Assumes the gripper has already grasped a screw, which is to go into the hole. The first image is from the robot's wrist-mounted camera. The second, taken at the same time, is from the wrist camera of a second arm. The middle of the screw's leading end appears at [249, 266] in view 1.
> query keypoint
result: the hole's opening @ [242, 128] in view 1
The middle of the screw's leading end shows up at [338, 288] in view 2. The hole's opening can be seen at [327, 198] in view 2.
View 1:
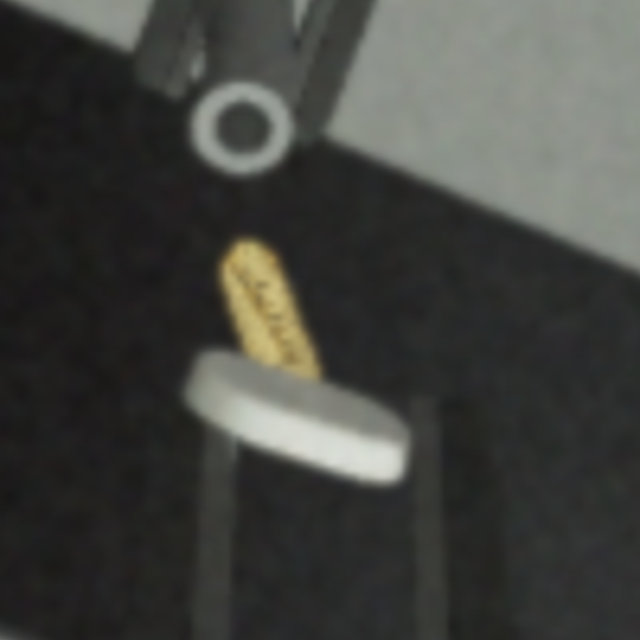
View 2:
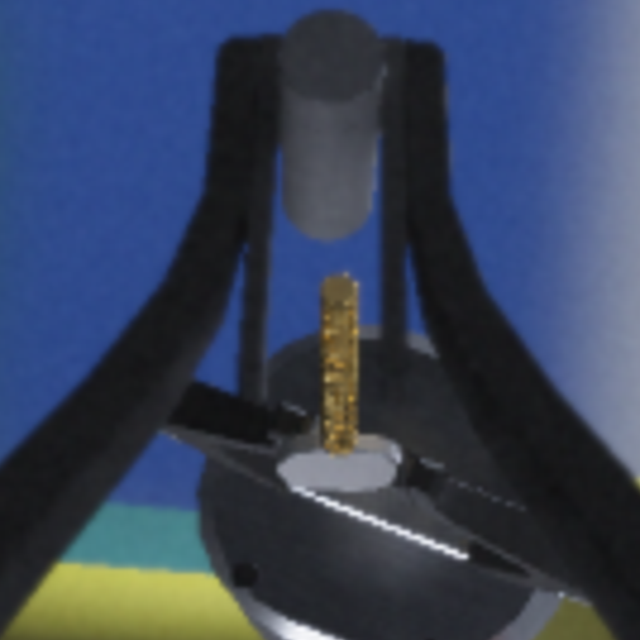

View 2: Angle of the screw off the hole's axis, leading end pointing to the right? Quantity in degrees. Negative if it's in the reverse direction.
-1

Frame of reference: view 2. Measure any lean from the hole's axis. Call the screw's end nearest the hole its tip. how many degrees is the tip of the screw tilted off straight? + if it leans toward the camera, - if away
-15°

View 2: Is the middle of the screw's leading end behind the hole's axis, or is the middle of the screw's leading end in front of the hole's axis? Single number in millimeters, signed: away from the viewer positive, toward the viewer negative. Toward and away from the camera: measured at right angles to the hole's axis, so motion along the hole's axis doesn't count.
0.1

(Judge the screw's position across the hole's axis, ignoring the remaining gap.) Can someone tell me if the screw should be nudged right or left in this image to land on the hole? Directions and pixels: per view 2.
It should be nudged left.

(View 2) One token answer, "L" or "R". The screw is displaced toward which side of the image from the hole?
R

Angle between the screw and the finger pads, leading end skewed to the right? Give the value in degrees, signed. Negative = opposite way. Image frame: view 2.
-7
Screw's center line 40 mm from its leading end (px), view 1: [306, 434]
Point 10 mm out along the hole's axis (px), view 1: [238, 180]
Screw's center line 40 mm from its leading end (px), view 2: [338, 479]
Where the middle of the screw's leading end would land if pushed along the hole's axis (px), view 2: [343, 198]
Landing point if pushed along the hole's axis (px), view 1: [257, 134]
